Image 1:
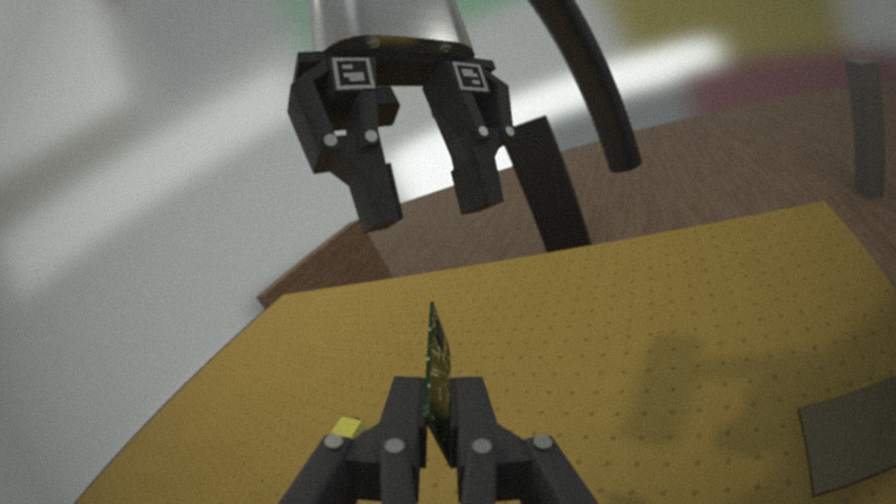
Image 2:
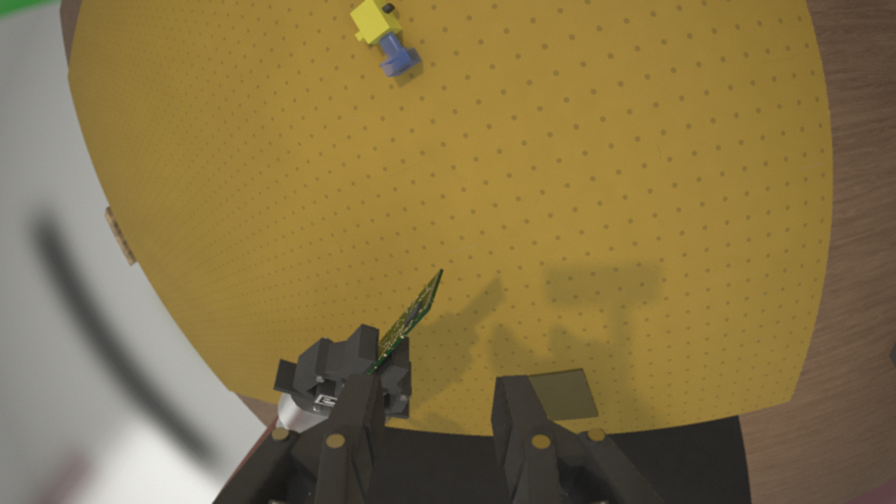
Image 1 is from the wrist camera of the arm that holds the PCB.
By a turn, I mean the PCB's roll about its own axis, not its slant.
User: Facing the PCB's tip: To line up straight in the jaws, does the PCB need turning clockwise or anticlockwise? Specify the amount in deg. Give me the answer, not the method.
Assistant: anticlockwise, 17.4 degrees
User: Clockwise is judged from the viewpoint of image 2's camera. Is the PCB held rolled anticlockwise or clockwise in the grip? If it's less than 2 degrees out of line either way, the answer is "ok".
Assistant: clockwise
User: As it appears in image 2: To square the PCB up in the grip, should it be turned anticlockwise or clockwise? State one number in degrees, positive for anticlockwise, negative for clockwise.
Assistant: 17.4
